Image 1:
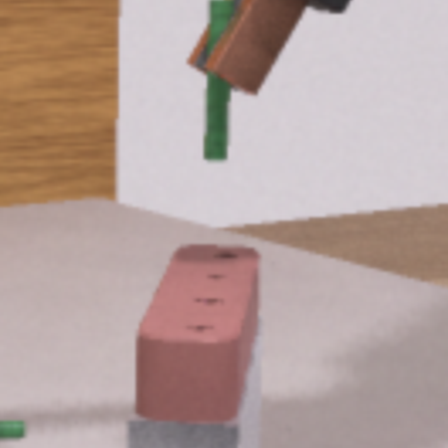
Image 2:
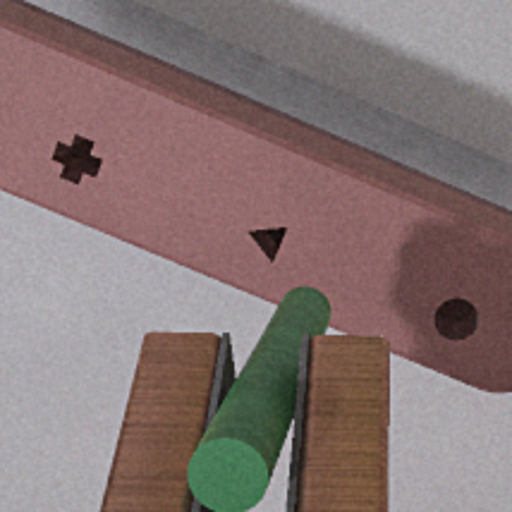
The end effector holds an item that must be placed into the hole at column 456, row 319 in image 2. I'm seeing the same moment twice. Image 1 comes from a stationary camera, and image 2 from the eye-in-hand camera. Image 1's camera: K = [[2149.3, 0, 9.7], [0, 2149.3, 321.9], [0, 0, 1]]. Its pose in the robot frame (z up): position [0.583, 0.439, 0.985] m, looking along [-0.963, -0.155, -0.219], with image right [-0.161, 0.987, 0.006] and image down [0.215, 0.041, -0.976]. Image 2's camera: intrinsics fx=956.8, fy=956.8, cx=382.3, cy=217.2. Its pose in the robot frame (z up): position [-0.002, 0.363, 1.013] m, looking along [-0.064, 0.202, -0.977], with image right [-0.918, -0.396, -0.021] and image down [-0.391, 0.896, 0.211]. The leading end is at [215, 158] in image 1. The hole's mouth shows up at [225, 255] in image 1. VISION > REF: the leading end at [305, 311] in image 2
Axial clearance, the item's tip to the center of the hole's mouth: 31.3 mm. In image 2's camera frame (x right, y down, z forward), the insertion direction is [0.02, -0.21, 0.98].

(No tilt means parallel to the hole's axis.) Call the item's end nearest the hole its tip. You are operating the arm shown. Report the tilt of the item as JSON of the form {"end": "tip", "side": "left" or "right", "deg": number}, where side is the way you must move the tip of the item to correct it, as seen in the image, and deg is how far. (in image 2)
{"end": "tip", "side": "left", "deg": 2}
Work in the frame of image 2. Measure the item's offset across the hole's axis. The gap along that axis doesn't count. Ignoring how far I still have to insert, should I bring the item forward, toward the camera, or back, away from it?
I should bring it back.
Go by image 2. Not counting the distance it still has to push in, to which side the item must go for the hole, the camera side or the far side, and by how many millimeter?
To the far side, 10.3 mm.
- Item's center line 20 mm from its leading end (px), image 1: [218, 86]
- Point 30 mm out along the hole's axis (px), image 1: [228, 152]
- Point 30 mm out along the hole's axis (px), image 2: [469, 393]
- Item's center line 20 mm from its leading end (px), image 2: [278, 369]
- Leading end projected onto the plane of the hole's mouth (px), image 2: [325, 250]
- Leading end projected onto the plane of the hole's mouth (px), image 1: [212, 270]
